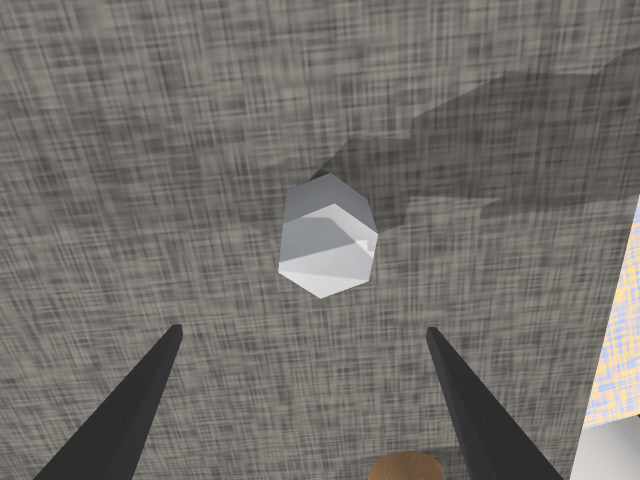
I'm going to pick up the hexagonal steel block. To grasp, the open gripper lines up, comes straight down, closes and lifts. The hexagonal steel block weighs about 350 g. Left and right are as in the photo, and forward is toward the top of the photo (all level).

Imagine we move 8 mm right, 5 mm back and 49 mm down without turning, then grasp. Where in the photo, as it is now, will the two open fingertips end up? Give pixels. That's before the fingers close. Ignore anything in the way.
(229, 269) and (416, 272)

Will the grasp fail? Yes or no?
Yes

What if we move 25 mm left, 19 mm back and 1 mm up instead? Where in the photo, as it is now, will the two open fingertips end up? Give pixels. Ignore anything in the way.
(117, 374) and (352, 376)

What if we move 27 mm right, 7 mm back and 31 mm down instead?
(270, 295) and (472, 298)

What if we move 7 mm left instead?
(160, 329) and (405, 332)

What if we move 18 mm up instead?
(167, 365) and (440, 367)

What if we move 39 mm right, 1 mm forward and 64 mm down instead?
(301, 243) and (477, 245)

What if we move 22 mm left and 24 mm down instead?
(140, 292) and (355, 294)

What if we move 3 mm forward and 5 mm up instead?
(177, 332) and (431, 335)
